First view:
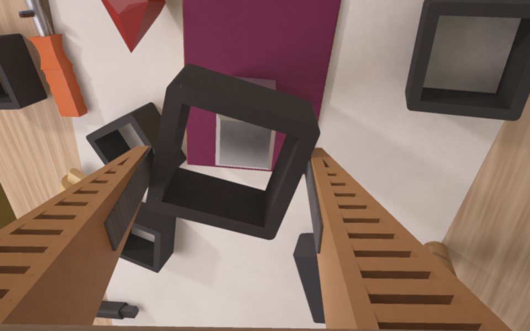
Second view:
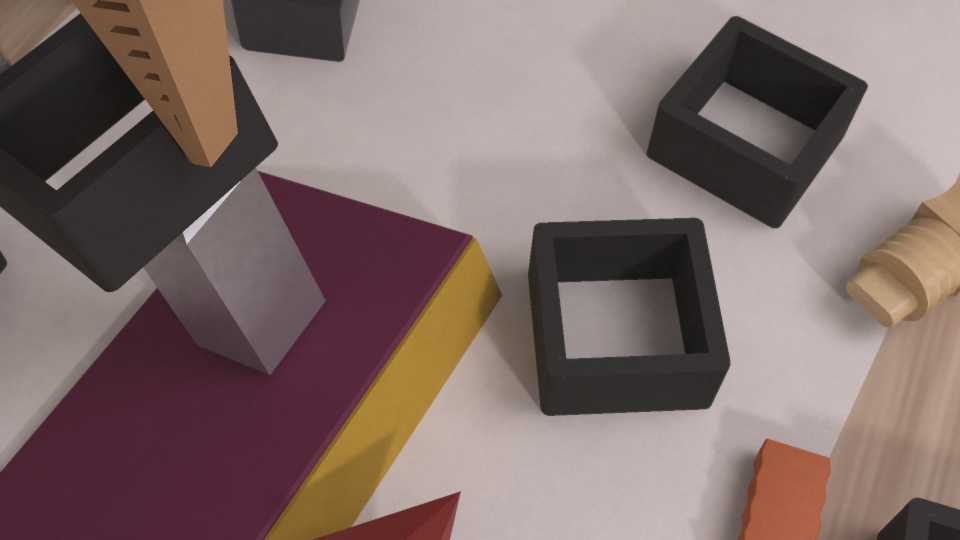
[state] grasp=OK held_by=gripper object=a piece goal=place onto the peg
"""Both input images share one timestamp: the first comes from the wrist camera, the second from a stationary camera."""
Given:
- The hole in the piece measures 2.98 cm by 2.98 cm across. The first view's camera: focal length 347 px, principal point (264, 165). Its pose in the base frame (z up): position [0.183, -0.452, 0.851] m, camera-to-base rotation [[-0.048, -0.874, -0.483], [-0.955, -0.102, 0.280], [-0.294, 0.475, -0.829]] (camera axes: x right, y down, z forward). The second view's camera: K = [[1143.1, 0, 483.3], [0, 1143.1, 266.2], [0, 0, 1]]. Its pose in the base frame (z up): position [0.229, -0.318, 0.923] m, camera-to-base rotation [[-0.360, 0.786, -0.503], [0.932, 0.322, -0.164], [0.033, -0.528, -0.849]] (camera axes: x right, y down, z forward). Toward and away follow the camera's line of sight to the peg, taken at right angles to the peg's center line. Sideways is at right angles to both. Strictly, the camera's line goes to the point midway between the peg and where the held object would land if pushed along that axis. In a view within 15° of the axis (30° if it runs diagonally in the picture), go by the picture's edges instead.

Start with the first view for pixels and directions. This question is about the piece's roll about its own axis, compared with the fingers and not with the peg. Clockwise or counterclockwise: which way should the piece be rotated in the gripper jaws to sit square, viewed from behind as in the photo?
Counterclockwise
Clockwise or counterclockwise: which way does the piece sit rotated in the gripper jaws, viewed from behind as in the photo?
Clockwise
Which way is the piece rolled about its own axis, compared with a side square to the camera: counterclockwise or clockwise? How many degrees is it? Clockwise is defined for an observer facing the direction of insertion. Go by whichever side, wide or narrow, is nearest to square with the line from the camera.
Clockwise, 4.9°
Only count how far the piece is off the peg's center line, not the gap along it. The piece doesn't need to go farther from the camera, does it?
Yes, it does.
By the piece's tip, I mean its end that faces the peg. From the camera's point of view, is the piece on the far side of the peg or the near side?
The near side
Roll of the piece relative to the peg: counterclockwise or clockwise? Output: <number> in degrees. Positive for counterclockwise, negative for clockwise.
-12.4
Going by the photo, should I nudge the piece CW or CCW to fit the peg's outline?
Nudge it 12.4° CCW.
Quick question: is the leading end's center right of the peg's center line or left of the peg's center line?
Left
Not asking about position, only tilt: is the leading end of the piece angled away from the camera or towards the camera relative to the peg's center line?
Away
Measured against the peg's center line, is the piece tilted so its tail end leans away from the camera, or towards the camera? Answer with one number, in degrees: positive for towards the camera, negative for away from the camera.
1.5
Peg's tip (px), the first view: (244, 145)
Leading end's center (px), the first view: (233, 139)
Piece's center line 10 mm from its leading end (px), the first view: (230, 155)
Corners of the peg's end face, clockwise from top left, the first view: (220, 119), (272, 124), (267, 168), (219, 164)
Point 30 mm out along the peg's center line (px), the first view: (238, 196)
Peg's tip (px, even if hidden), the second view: (177, 185)
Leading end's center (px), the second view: (136, 174)
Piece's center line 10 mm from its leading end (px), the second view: (109, 134)
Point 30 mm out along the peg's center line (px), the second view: (102, 61)
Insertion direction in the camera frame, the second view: [0.22, 0.63, 0.75]
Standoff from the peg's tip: 11.4 mm
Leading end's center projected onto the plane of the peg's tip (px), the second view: (164, 218)
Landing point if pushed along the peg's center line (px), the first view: (236, 124)
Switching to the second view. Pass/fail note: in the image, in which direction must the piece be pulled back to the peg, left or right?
Right
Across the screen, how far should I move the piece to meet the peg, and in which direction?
5.1 mm to the right
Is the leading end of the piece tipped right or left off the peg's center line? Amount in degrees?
Right, 1.4°
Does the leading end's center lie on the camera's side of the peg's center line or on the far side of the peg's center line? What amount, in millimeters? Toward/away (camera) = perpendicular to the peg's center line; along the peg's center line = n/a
Camera's side, 6.4 mm
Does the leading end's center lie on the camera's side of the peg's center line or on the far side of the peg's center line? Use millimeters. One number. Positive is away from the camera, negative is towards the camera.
-6.4
